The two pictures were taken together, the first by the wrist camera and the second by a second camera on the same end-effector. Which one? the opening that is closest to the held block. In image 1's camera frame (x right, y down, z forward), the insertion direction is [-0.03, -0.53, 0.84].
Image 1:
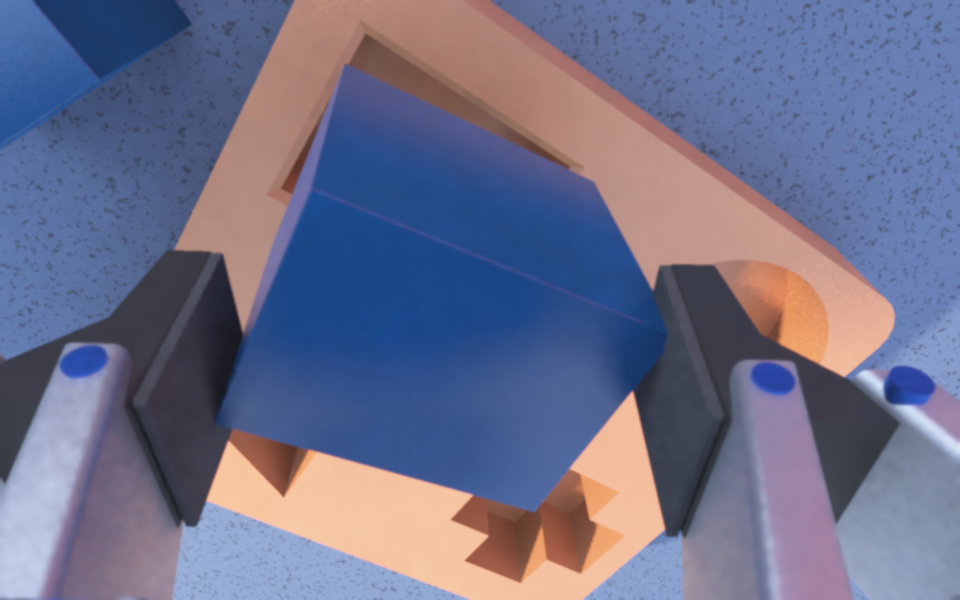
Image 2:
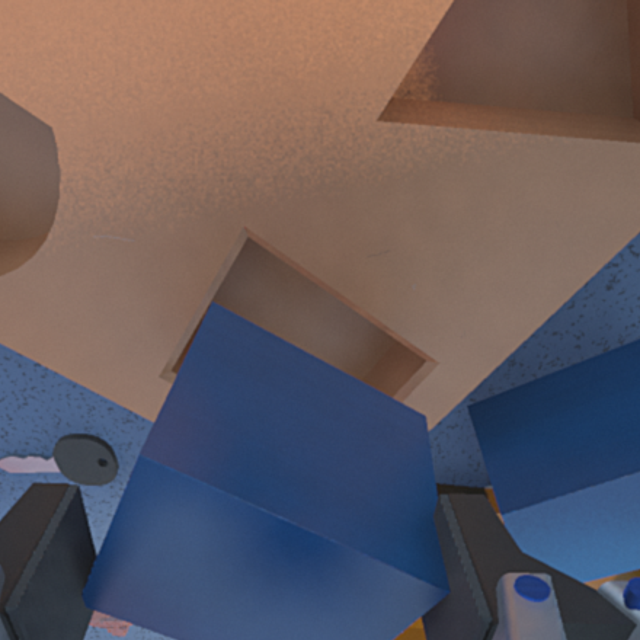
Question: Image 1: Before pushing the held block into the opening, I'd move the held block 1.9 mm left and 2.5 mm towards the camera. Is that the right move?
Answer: No. That move goes the wrong way. Swing the held block's back end 3° left, pivoting on its leading end. Turn it 6° clockwise, as seen from its back end. Shift the held block 1.9 mm left and 2.5 mm away from the camera. Then guide it straight in.
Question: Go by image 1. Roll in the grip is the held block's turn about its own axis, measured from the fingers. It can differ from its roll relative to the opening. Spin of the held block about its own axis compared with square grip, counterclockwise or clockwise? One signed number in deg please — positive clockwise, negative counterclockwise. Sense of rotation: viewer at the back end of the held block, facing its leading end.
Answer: 26
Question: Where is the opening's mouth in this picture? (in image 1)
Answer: x=425, y=181
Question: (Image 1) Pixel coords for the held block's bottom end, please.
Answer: x=432, y=212
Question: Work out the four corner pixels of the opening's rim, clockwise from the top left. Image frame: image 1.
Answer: x=364, y=35, x=572, y=170, x=473, y=298, x=278, y=192
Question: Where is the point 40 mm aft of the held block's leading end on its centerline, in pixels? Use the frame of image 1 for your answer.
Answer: x=440, y=339
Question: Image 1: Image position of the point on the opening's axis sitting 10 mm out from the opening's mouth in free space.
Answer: x=423, y=199
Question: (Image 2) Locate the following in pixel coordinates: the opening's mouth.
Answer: x=296, y=370
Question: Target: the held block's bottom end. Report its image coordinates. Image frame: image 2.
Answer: x=283, y=428
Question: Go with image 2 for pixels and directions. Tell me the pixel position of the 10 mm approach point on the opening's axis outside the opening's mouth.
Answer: x=295, y=392
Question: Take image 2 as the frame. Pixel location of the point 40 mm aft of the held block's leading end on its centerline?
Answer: x=259, y=558
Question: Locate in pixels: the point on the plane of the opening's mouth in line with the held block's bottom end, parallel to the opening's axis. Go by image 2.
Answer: x=287, y=378
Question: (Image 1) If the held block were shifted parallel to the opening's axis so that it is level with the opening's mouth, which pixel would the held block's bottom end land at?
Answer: x=434, y=171
